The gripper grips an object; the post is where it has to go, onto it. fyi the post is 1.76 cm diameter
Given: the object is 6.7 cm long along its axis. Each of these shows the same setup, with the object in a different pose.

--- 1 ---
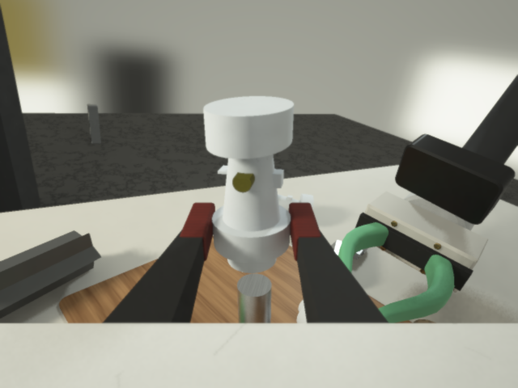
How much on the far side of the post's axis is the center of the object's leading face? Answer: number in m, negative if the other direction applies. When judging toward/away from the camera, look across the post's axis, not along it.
-0.0115
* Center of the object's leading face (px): (252, 258)

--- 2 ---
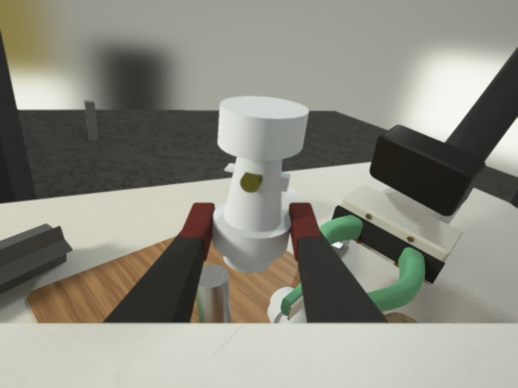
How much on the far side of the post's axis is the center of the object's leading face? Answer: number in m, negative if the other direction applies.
-0.0128
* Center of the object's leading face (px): (247, 257)

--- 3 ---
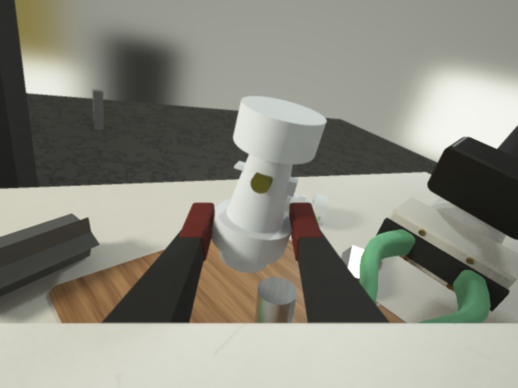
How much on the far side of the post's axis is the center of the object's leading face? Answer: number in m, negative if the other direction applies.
0.0060
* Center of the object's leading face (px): (243, 256)
